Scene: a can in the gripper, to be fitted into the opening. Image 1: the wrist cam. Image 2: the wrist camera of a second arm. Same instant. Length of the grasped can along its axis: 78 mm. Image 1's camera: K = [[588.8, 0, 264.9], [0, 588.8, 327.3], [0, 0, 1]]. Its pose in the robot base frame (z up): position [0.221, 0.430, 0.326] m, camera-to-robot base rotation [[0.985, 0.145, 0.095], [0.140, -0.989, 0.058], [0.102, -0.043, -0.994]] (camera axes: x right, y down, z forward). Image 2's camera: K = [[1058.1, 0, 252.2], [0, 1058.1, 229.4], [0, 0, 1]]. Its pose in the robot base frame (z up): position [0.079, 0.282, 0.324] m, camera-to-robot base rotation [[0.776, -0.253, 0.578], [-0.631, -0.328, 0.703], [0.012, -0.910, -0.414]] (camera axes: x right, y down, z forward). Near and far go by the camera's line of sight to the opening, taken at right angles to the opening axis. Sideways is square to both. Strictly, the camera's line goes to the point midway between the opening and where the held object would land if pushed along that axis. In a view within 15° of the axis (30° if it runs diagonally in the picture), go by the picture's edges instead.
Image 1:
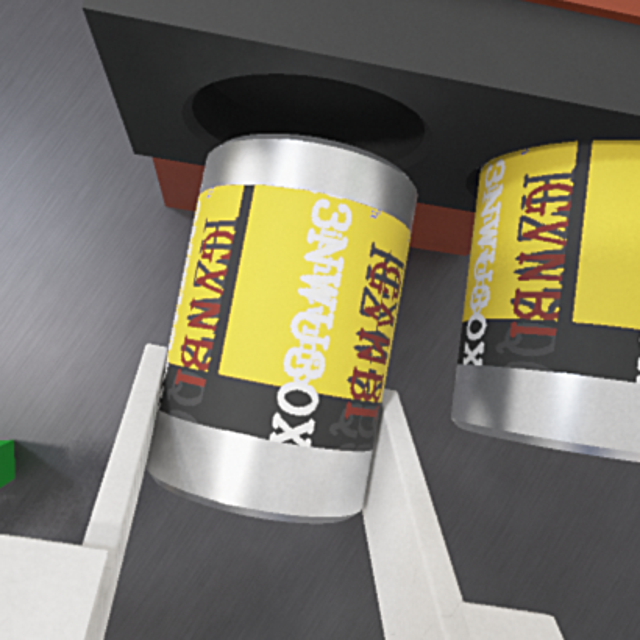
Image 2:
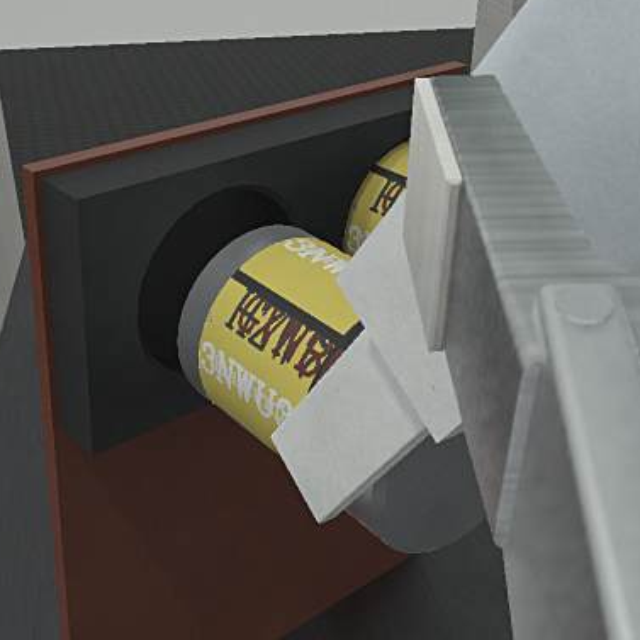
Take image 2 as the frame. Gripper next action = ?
Shift the can 2.1 mm toward the top of the picture and 6.5 mm nearer to the camera. Then guide it straight in.
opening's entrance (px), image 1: [305, 136]
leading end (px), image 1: [311, 175]
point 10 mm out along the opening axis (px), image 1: [299, 177]
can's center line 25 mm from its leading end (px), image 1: [293, 274]
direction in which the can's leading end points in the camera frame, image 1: [0.19, -0.98, 0.06]
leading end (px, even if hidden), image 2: [253, 312]
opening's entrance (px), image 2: [227, 287]
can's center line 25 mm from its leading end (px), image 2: [312, 351]
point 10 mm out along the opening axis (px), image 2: [250, 301]
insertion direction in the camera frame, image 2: [-0.63, -0.33, 0.70]
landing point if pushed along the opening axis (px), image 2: [237, 302]
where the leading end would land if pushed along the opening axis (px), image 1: [315, 147]
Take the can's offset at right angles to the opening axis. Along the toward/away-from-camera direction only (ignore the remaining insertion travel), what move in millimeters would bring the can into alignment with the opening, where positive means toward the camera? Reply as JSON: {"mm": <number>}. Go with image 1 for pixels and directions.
{"mm": 6.2}
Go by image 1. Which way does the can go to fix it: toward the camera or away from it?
Toward the camera, 6.2 mm.
